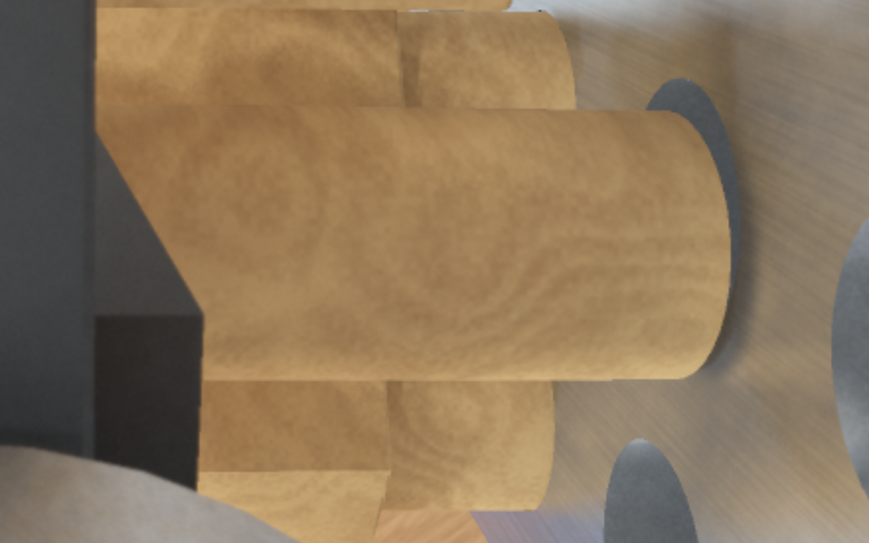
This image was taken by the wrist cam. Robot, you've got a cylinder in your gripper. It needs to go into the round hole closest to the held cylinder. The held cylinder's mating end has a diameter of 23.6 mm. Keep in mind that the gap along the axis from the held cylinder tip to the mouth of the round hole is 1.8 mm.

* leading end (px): (664, 243)
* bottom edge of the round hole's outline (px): (685, 347)
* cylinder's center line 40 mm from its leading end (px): (219, 241)
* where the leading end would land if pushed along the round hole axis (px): (684, 243)

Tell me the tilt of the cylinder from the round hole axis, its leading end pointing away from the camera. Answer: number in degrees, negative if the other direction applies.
3.2

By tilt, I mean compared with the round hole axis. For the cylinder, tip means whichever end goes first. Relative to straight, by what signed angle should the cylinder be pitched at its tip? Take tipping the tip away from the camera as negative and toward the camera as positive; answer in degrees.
+3.2°

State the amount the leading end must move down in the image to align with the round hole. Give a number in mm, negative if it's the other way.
-3
